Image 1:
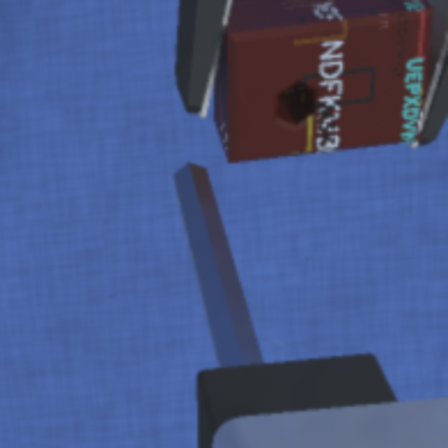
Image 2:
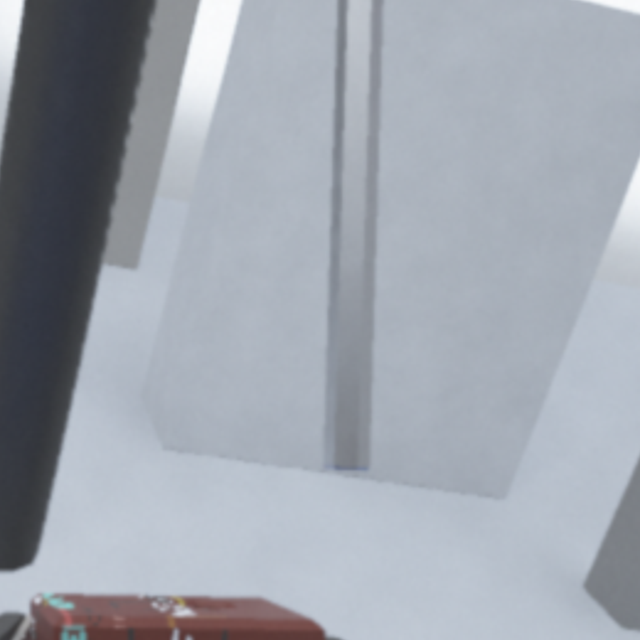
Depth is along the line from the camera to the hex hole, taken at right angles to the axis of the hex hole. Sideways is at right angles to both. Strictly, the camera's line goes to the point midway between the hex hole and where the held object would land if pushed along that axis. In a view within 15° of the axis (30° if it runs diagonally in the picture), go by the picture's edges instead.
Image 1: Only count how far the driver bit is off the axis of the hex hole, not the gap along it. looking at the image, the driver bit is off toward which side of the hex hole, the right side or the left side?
the left side

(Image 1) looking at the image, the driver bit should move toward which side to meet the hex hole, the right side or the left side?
the right side

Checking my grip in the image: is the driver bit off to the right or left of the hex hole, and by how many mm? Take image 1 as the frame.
Left, 15.2 mm
